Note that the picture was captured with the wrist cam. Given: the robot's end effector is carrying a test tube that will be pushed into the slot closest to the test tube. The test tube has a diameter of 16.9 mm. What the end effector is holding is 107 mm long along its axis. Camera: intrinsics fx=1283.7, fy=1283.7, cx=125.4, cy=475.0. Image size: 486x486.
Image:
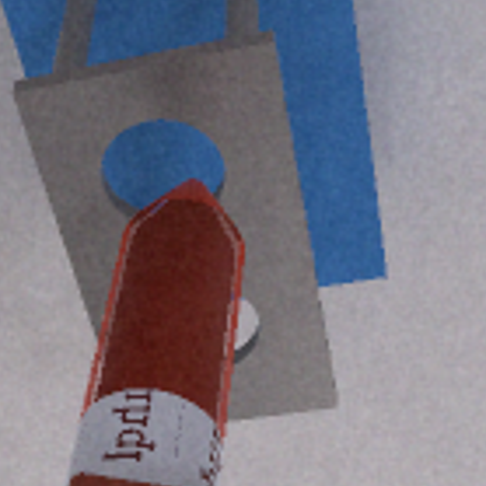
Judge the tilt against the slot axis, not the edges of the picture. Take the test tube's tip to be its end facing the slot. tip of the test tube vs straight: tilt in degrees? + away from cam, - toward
+2°

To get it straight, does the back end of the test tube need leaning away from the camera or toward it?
Away from the camera

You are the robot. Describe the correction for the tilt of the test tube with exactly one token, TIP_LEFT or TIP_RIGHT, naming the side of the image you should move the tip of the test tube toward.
TIP_LEFT

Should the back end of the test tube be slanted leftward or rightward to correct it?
It should be slanted rightward.

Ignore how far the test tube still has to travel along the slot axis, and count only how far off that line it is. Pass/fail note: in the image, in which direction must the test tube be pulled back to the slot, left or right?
Left

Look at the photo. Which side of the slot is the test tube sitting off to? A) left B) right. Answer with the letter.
B

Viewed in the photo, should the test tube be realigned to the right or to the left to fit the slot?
Left

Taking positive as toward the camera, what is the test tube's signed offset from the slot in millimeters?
+3.0 mm

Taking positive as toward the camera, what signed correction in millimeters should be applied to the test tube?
-3.0 mm

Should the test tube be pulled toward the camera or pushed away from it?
pushed
